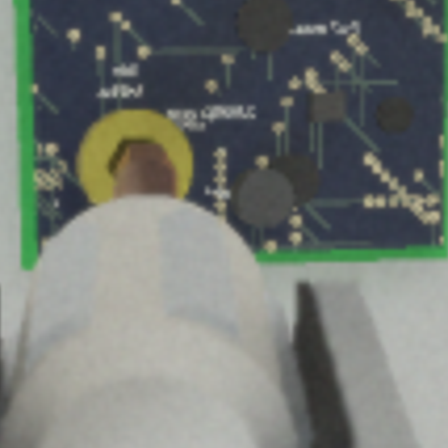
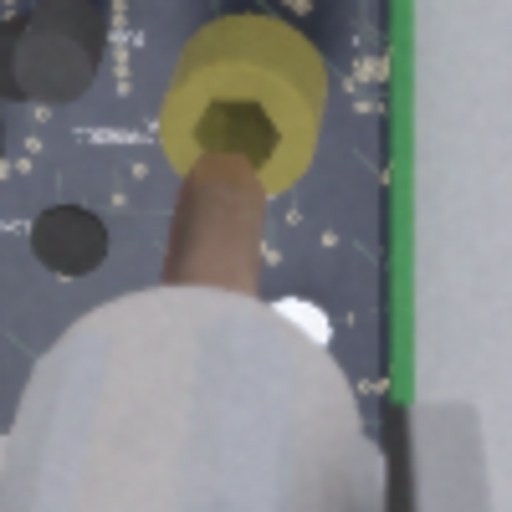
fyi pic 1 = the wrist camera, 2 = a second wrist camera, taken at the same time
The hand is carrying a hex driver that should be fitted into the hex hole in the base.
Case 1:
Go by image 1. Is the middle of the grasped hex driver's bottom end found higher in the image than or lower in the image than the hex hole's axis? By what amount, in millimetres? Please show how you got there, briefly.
Leading end at (145, 169), hex hole at (138, 166)
Gap along the axis ≈ 9.7 mm
Pushed straight in, it lands at (137, 167)
Its miss has a component of 1.1 px toward the bottom of the picture
Scale that way ≈ 7.75 px/mm
Offset = 1.1 / 7.75 = 0.1 mm
So: Lower, 0.1 mm
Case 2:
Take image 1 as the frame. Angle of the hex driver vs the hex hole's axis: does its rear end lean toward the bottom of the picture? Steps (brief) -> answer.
Leading end at (145, 169)
50 mm back along its center line: (146, 295)
If it were straight, that would be at (200, 183)
The difference has a component of 111.9 px toward the bottom of the picture
At about 10.22 px/mm, that's 111.9 / 10.22 = 10.9 mm
Its rear end leans asin(10.9 / 50) = 13° that way, so its leading end points toward the top of the picture
So: Yes
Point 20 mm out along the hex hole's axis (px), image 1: (155, 170)
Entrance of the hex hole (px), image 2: (236, 135)
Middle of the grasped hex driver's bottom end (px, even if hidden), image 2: (222, 188)
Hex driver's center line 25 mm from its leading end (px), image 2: (209, 287)
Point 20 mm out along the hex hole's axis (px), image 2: (204, 251)
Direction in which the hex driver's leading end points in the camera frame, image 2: [0.00, -0.28, 0.96]
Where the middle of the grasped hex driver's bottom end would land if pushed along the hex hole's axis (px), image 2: (237, 134)
